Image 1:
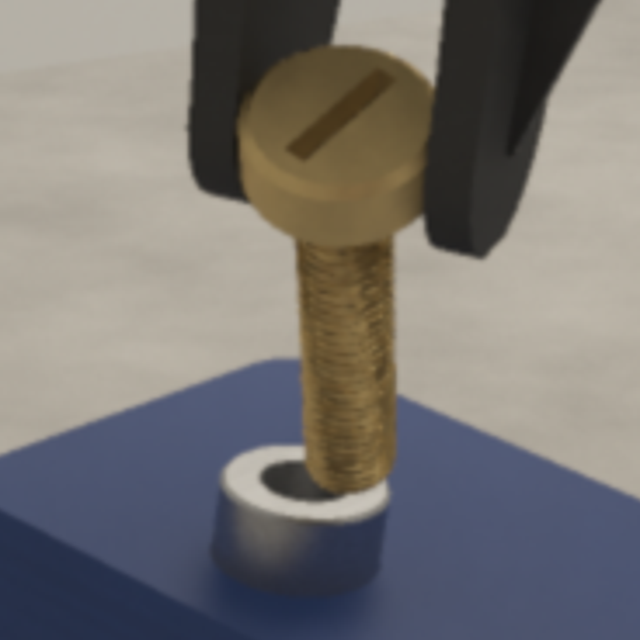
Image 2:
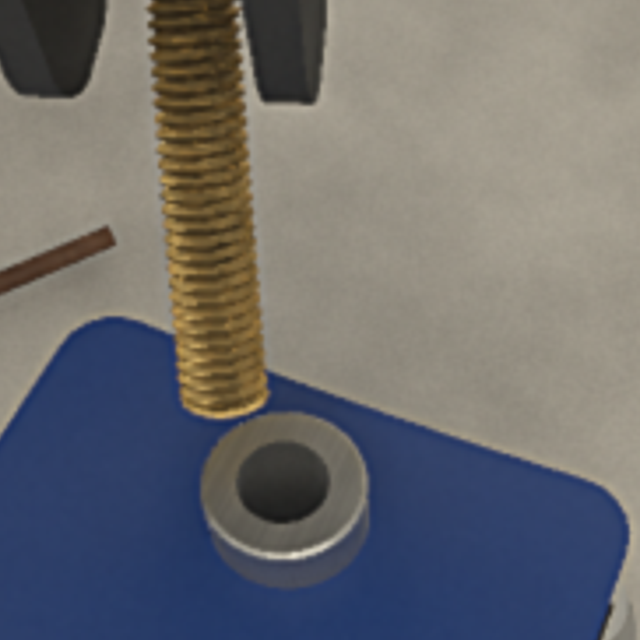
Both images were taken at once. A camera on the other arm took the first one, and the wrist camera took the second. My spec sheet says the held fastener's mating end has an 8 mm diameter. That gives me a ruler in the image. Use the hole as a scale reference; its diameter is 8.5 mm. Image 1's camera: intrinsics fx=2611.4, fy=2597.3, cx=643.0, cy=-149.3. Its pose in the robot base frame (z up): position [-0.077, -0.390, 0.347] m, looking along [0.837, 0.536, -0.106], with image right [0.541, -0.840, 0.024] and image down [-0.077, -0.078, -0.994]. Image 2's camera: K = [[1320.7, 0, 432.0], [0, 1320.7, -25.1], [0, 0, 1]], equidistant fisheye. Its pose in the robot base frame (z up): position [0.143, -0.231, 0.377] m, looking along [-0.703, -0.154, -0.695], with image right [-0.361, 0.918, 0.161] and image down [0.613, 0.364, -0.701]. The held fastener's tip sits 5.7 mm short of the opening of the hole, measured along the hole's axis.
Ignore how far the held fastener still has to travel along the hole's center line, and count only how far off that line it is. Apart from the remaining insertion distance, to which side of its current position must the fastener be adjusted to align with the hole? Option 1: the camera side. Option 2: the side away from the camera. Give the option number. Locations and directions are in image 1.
2
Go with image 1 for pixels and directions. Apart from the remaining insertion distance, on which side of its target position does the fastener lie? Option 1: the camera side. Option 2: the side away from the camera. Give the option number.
1
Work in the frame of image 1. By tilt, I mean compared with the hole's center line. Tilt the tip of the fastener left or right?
Left
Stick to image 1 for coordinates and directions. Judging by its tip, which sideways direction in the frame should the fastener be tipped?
Left
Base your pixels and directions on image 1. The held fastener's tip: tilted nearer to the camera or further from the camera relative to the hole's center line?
Further
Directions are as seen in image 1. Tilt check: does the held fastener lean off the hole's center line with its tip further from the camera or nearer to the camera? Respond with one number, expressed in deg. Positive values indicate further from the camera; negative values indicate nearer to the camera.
33
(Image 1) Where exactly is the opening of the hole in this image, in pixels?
(306, 481)
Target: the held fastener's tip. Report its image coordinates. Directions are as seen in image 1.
(350, 457)
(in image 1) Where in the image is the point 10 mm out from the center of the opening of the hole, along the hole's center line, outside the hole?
(321, 376)
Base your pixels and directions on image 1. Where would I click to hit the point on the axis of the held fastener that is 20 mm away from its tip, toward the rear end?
(347, 319)
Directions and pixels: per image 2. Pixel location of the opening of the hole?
(283, 481)
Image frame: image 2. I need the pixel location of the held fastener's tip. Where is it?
(224, 399)
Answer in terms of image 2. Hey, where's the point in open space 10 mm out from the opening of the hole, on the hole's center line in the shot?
(274, 429)
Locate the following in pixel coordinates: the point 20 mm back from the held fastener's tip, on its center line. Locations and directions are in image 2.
(205, 186)
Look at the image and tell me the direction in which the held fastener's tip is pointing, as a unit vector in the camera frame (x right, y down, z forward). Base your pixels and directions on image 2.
[0.03, 0.99, 0.15]
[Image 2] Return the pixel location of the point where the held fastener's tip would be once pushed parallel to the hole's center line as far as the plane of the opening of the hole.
(231, 429)
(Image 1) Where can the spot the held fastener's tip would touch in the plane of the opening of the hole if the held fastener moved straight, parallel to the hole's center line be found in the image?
(342, 518)
